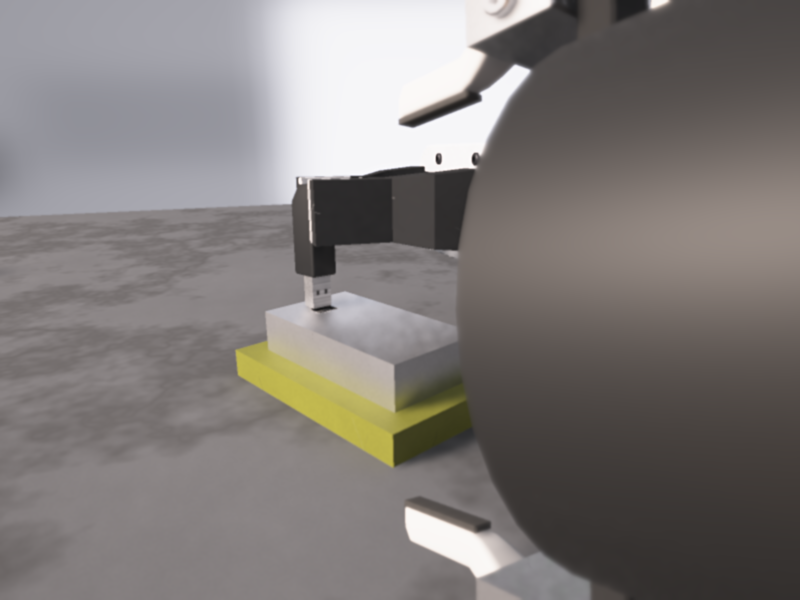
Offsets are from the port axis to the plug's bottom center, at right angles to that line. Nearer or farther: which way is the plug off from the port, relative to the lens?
Farther
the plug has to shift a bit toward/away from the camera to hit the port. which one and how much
toward, 3 mm
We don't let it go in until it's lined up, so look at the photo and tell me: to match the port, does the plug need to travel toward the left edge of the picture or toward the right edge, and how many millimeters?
Toward the right edge, 2 mm
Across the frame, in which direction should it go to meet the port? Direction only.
right
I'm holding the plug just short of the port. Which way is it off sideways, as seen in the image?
Left.
